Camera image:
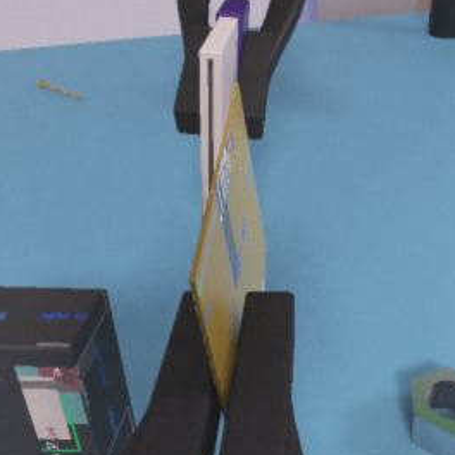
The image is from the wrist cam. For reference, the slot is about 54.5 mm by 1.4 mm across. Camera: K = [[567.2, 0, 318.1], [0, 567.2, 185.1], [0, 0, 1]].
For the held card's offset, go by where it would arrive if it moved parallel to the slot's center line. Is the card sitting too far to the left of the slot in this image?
No

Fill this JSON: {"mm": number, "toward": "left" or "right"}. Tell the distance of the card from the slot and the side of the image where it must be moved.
{"mm": 13.1, "toward": "left"}

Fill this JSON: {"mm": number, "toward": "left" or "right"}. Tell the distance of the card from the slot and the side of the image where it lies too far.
{"mm": 13.1, "toward": "right"}

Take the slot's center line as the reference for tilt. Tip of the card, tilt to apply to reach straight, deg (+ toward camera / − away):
3°

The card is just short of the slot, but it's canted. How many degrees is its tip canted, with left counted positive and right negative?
+2°

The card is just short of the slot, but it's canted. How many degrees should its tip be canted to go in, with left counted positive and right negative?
-2°

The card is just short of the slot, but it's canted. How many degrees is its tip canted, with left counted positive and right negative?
+2°

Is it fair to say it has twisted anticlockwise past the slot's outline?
Yes

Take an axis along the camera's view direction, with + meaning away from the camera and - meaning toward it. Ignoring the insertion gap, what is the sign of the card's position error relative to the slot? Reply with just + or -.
+

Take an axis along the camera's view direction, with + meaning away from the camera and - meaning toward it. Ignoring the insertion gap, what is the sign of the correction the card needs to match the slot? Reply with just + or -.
-

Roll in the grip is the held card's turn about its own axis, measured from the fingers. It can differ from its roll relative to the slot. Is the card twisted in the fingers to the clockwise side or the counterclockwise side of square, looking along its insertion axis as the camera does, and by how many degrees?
the counterclockwise side, 6 degrees

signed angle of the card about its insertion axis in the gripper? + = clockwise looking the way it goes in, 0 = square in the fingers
-6°

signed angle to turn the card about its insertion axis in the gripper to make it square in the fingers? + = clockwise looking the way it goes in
+6°
